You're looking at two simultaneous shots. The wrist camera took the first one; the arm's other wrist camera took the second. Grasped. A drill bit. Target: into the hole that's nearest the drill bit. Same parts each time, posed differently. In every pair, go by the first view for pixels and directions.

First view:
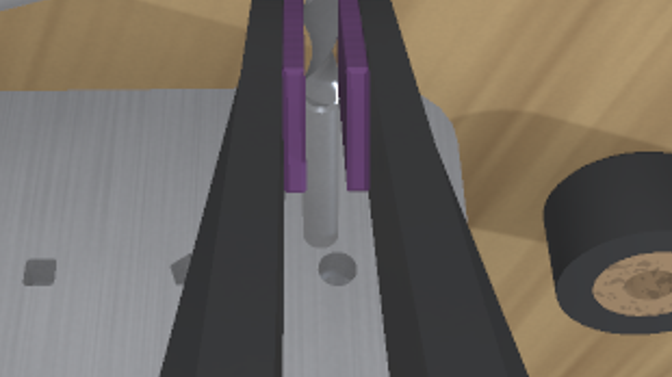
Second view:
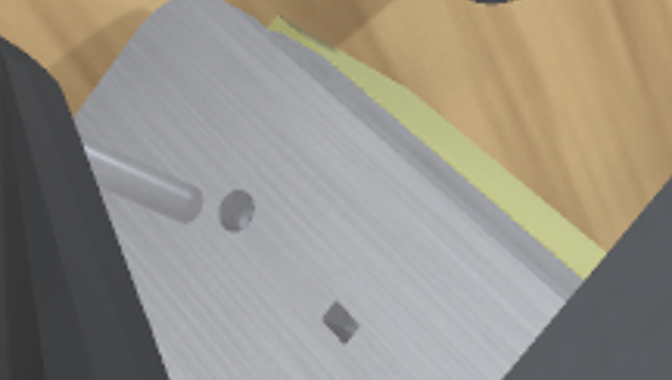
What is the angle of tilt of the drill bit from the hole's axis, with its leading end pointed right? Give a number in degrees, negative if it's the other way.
0

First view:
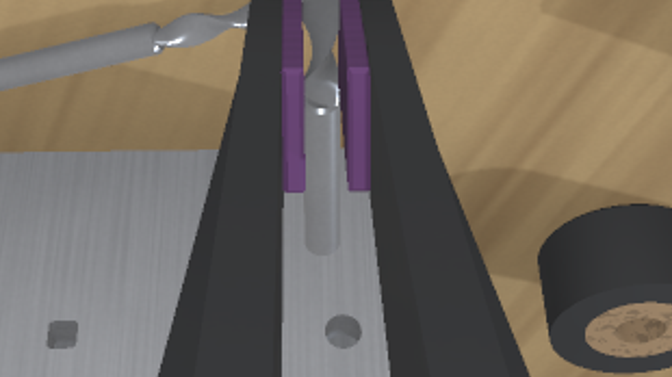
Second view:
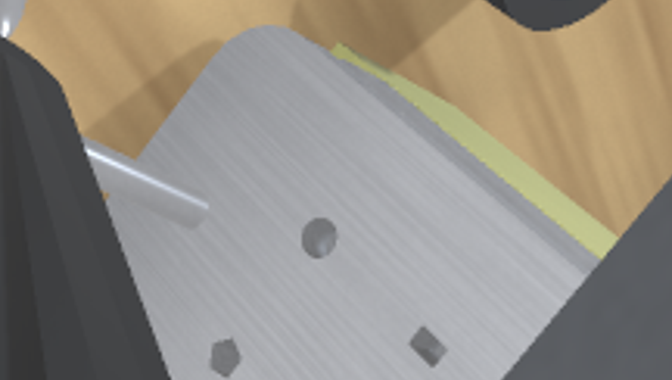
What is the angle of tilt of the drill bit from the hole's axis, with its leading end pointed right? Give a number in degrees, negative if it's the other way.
1

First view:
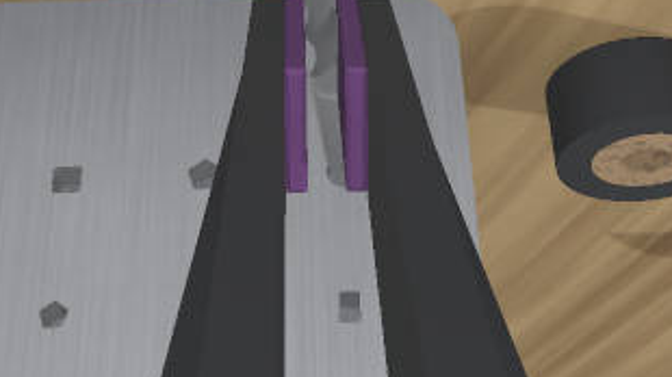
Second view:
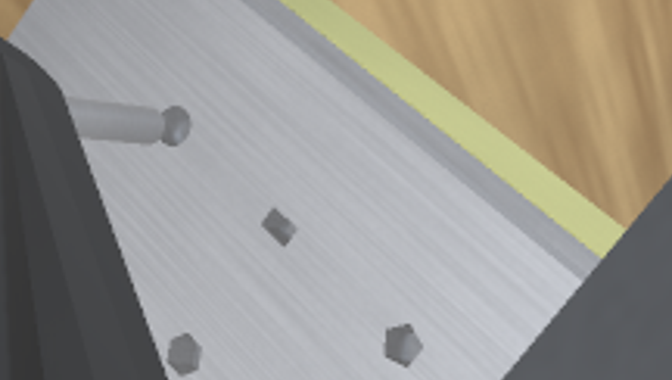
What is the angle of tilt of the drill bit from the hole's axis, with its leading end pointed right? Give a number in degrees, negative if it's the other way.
3

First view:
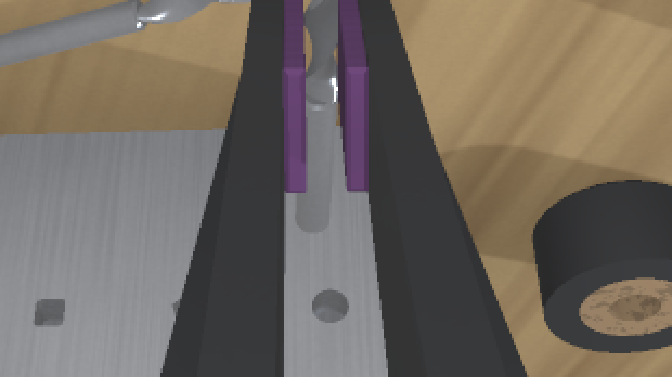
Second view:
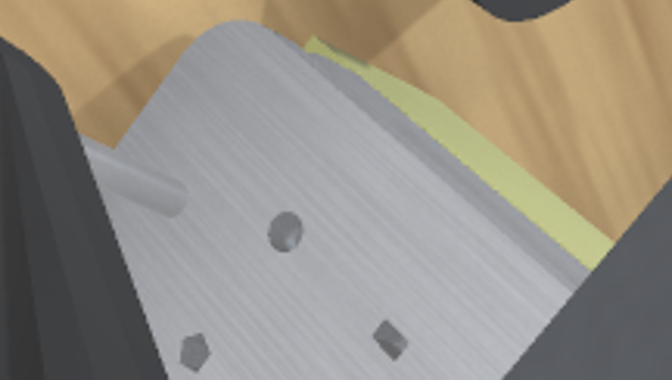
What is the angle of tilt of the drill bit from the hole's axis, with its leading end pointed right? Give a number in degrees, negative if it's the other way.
-3

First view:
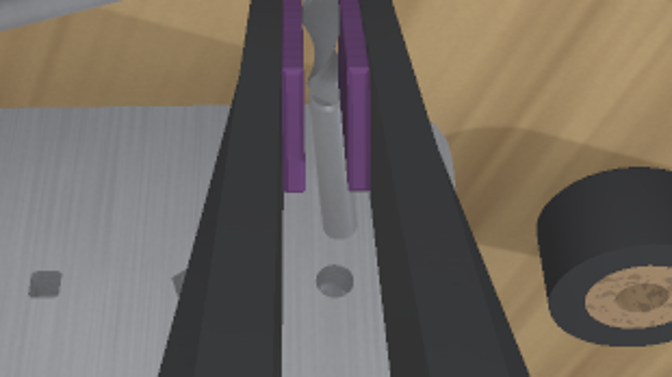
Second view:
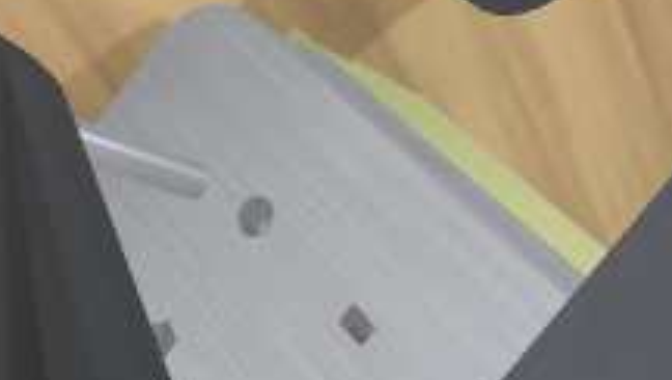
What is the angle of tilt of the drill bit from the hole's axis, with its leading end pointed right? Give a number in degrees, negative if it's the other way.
4

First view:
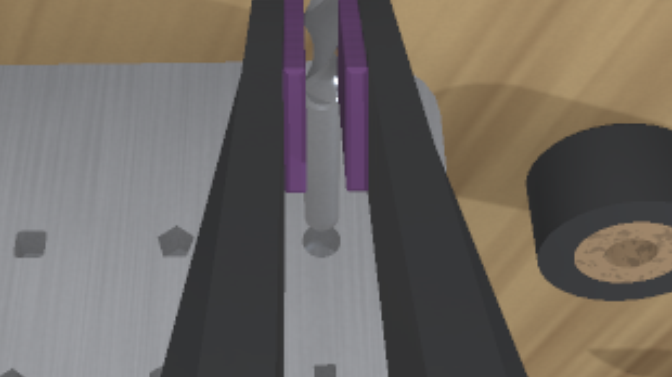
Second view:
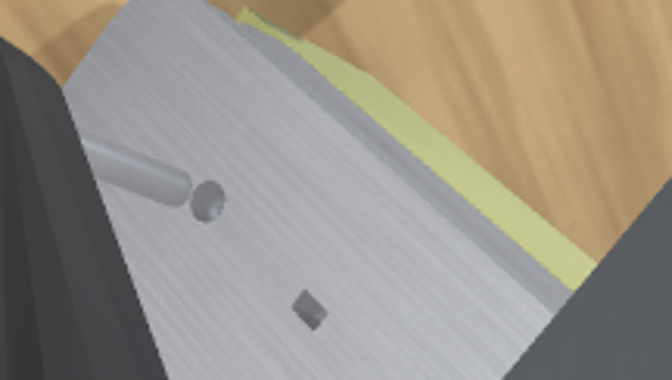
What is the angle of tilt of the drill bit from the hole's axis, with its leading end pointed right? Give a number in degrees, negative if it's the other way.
0
